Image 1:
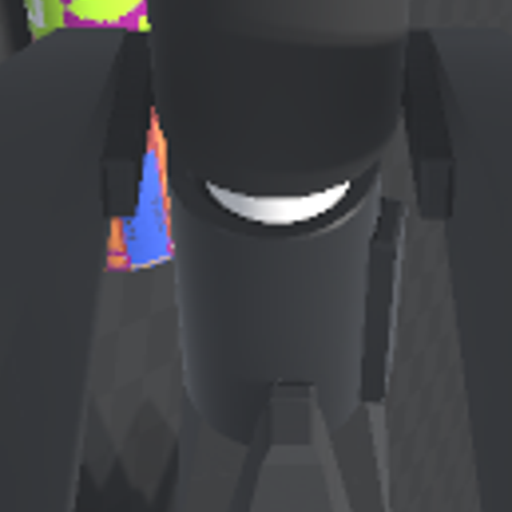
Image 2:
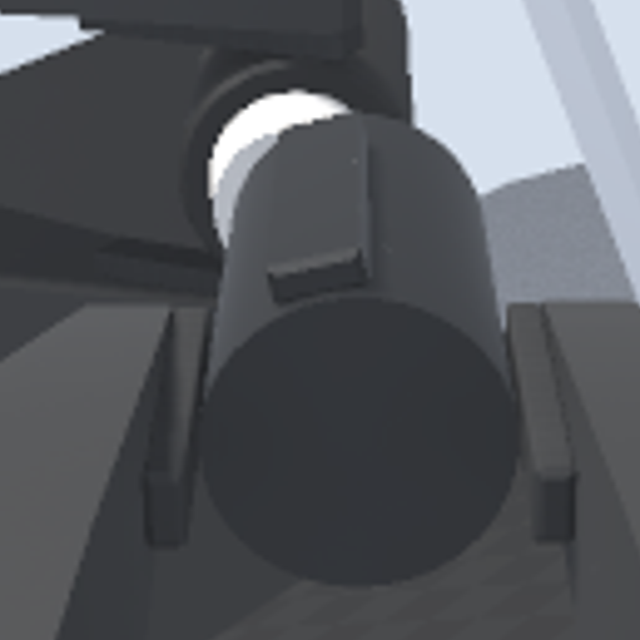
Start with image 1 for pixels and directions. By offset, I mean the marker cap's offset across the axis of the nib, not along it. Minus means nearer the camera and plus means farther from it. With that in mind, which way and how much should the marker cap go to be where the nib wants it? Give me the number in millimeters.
-4.8 mm

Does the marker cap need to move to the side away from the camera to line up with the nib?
No

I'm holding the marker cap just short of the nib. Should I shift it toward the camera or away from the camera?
I should shift it toward the camera.
